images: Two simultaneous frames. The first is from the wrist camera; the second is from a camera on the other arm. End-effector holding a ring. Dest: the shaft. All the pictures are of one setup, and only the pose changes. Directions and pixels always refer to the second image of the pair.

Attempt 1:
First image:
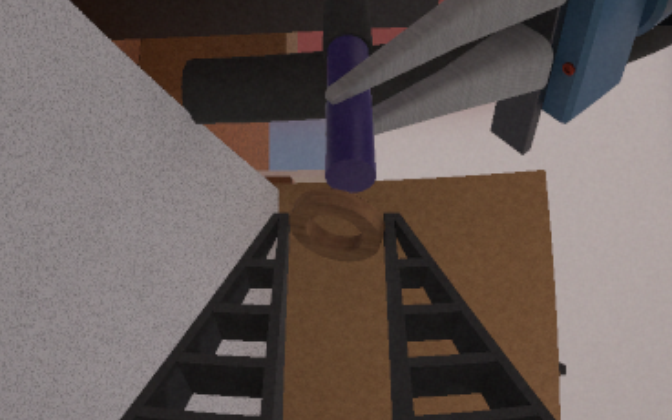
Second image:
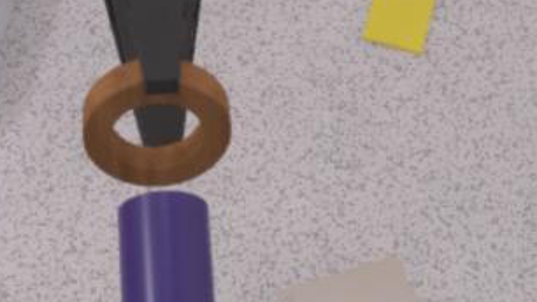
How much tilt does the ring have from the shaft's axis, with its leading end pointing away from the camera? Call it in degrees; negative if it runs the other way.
-15
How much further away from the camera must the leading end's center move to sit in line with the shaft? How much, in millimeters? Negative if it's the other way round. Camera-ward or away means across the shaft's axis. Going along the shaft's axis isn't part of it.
-2.9
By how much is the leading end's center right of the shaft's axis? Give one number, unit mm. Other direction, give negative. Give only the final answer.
-0.2
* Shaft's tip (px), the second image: (163, 211)
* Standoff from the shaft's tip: 12.9 mm

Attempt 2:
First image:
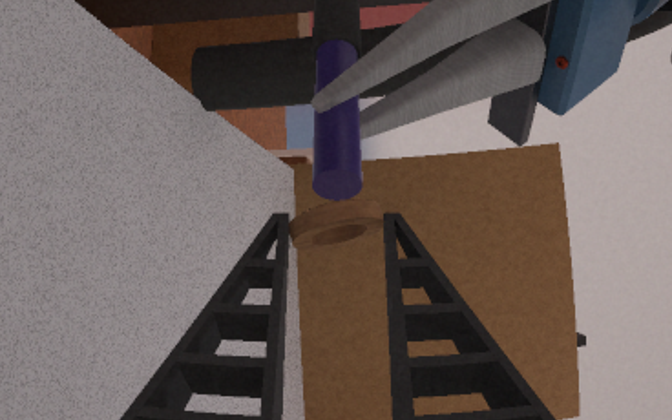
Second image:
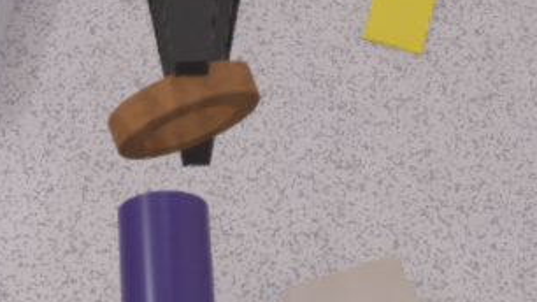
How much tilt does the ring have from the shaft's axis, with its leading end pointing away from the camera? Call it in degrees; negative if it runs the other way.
+13
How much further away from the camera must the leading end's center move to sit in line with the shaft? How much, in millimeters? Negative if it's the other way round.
-0.7
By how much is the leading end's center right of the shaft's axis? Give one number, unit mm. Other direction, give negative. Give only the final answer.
+4.4
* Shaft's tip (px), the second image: (163, 211)
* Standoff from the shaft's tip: 12.9 mm

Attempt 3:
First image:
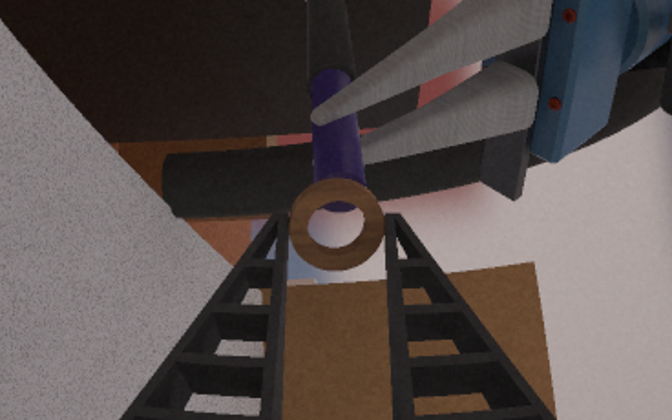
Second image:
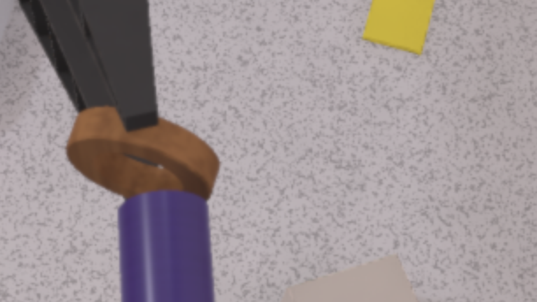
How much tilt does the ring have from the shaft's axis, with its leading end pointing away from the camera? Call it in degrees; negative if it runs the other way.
+5
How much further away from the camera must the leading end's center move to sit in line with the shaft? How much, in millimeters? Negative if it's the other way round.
-1.5
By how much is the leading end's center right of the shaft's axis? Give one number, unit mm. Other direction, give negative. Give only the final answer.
-3.3
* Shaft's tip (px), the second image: (163, 211)
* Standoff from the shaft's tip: 6.4 mm

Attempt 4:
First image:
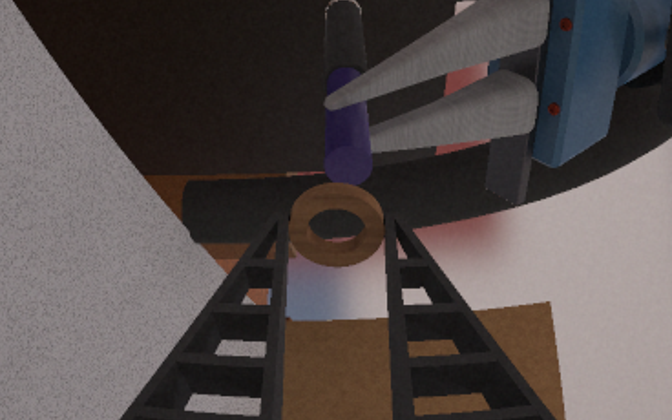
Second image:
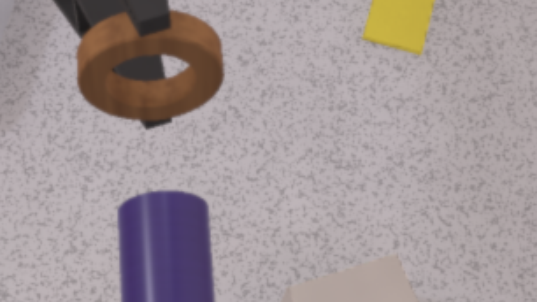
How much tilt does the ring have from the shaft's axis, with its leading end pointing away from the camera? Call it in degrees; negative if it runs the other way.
-1
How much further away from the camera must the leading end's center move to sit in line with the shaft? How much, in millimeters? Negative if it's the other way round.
-3.1
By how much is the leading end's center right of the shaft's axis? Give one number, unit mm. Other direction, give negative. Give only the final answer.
-0.7
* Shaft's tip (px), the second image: (163, 211)
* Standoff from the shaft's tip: 22.1 mm

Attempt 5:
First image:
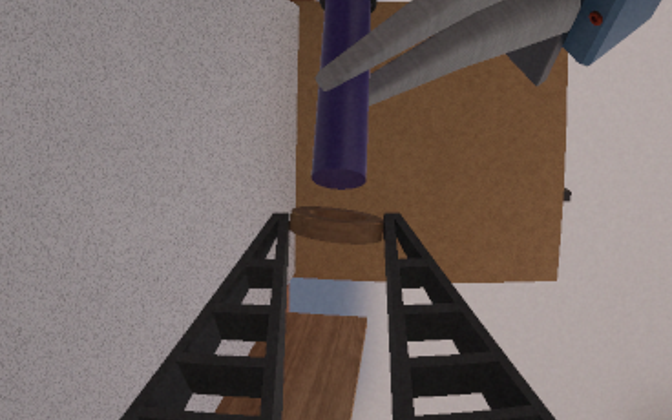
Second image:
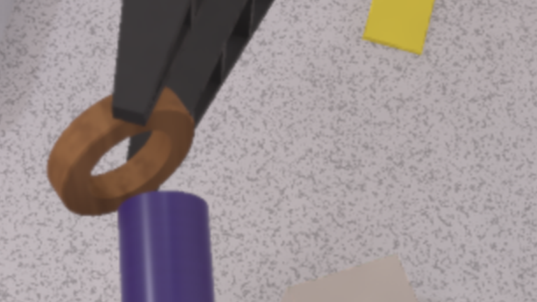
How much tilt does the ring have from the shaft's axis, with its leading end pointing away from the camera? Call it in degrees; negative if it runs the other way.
-5
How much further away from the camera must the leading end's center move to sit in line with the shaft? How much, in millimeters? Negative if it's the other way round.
+0.1
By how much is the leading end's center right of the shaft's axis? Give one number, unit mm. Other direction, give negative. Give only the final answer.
-4.2
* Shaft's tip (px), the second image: (163, 211)
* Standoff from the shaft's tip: 7.1 mm

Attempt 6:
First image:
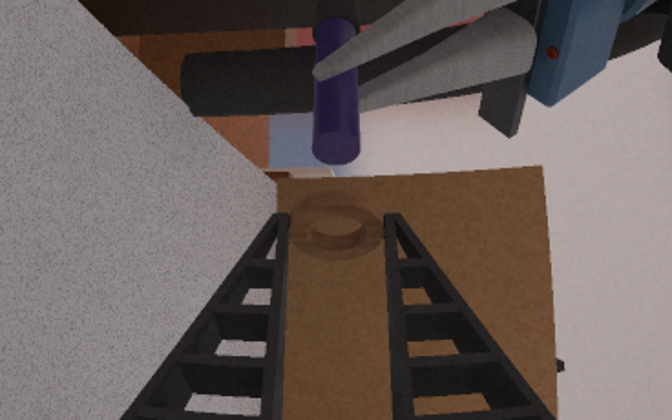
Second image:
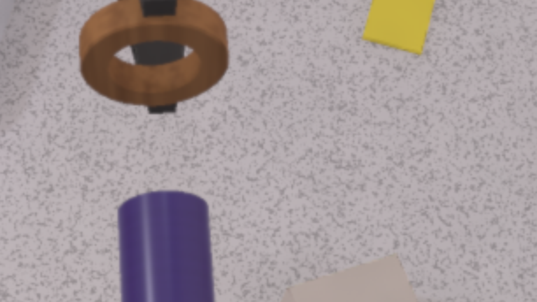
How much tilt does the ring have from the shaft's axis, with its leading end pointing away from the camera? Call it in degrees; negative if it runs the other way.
0
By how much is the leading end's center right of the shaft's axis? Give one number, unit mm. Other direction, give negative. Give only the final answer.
-0.1
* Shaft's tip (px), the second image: (163, 211)
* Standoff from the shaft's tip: 22.4 mm
